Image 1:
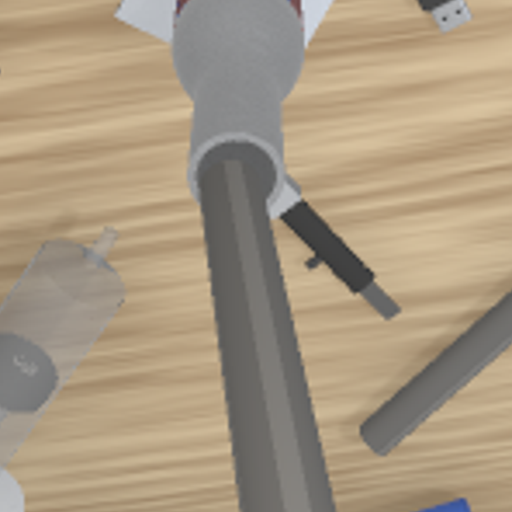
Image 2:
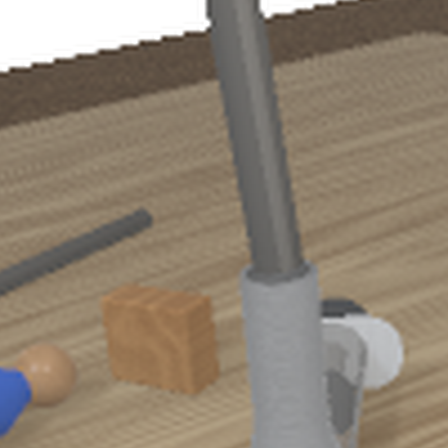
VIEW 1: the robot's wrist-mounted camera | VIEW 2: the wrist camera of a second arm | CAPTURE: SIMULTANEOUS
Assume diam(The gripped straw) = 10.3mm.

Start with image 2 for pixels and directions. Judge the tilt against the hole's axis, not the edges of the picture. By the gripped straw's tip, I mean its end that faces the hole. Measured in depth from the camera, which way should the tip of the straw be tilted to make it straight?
Toward the camera
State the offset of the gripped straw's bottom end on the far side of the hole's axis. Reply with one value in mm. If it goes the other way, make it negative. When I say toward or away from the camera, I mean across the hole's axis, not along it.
1.9
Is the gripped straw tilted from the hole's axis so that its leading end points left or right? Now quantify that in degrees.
right, 4°
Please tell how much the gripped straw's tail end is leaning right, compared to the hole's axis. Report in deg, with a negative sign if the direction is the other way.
-4
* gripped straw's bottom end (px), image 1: (230, 188)
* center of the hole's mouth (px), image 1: (236, 176)
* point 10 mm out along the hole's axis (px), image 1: (235, 206)
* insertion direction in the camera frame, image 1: [-0.07, -0.39, 0.92]
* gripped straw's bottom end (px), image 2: (278, 263)
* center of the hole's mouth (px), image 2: (278, 271)
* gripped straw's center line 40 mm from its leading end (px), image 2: (244, 68)
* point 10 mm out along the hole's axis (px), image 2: (273, 223)
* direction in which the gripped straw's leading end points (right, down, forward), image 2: [0.18, 0.87, 0.45]
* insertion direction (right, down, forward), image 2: [0.10, 0.91, 0.41]
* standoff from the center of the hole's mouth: 1.0 mm
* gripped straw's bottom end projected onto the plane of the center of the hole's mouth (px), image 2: (278, 268)
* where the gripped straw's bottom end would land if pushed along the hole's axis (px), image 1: (230, 185)
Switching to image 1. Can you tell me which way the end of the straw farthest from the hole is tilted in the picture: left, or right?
Right
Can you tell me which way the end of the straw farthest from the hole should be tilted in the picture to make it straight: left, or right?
Left
